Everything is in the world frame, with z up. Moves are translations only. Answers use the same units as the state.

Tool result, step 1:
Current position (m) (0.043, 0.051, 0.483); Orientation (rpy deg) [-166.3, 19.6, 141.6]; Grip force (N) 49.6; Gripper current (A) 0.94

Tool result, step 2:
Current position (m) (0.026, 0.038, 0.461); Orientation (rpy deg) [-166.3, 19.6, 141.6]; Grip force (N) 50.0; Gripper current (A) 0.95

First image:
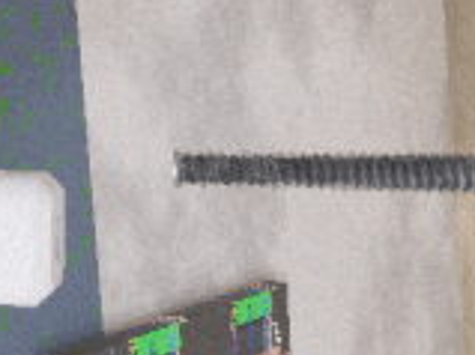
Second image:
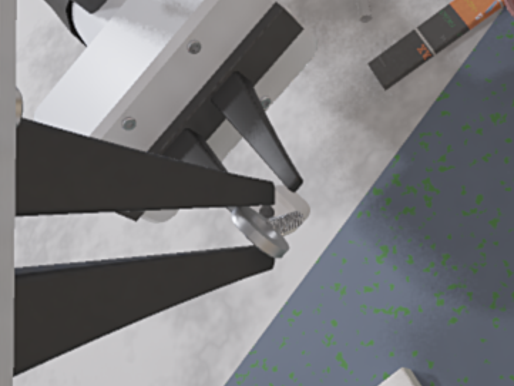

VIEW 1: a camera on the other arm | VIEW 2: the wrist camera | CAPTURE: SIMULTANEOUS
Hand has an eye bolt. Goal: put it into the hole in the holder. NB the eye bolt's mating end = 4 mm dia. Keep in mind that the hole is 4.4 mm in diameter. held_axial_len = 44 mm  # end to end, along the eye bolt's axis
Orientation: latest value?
[-166.3, 19.6, 141.6]

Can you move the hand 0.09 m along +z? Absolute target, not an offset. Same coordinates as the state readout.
(0.026, 0.038, 0.551)

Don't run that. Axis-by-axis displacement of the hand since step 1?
(-0.017, -0.013, -0.022)
